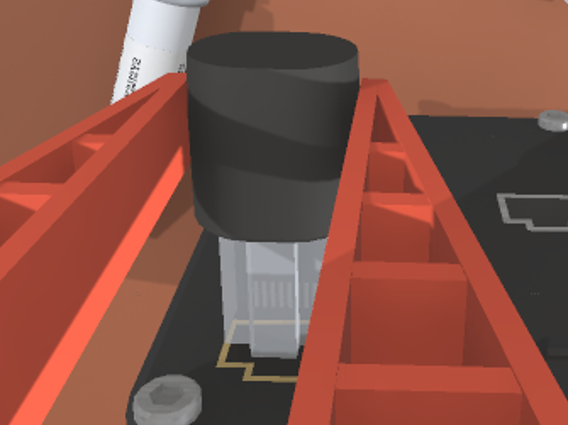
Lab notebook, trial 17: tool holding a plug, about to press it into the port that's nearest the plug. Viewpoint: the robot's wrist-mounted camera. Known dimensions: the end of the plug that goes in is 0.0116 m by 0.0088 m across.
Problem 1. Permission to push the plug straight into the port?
Yes. It's lined up and straight, so push it straight in.

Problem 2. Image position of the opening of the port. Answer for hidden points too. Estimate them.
[283, 343]

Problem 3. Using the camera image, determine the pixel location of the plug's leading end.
[281, 327]

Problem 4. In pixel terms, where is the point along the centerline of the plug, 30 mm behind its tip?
[274, 83]

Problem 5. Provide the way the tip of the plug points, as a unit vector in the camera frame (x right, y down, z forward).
[-0.03, 0.94, 0.34]

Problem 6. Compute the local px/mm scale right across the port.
8.7

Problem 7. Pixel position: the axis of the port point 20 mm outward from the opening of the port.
[278, 189]

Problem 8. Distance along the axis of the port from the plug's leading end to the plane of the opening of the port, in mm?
2 mm

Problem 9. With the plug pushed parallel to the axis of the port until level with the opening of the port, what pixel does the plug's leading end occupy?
[282, 343]

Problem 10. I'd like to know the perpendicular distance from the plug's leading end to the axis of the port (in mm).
0 mm
